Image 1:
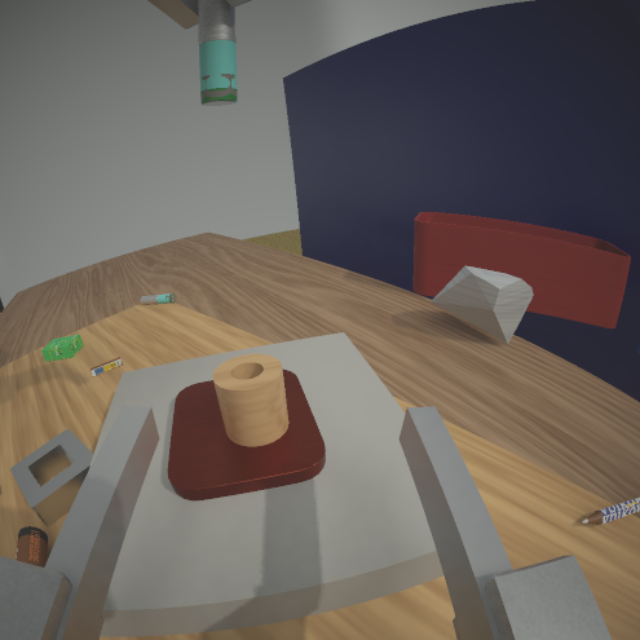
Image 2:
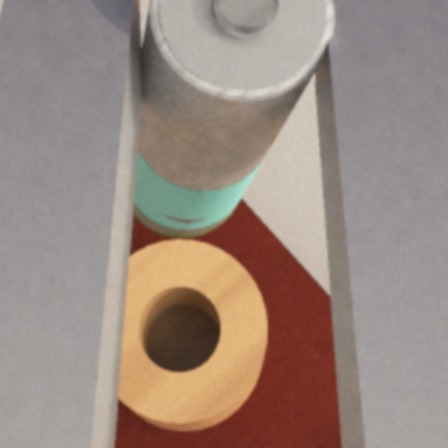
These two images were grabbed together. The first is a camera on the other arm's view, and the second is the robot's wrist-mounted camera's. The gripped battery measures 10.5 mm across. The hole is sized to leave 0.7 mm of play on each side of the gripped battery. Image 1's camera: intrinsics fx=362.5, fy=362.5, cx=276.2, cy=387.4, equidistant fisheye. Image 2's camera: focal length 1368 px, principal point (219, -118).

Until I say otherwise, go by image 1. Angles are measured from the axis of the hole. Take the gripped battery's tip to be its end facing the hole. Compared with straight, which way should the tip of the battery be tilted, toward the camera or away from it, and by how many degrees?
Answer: Toward the camera, 4.1°
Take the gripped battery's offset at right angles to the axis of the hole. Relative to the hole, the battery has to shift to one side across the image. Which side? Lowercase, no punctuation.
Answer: left
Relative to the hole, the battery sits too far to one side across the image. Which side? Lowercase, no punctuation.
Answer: right
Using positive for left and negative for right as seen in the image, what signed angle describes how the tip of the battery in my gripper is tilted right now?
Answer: 4.8°
